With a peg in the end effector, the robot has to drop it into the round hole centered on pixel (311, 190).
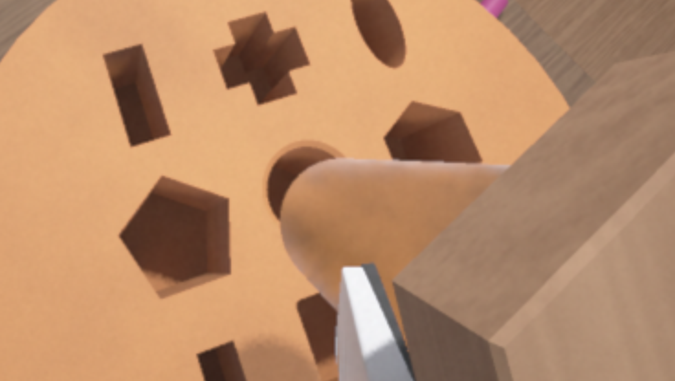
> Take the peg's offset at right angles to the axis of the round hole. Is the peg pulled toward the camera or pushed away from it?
pulled

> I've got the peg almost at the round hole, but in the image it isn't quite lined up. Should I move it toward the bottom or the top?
top

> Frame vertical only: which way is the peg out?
Toward the bottom

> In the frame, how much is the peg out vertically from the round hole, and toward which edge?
10.7 mm, toward the bottom edge

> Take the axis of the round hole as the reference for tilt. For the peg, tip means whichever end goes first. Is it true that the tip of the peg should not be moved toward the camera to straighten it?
No

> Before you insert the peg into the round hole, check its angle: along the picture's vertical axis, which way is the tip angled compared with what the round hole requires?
Up
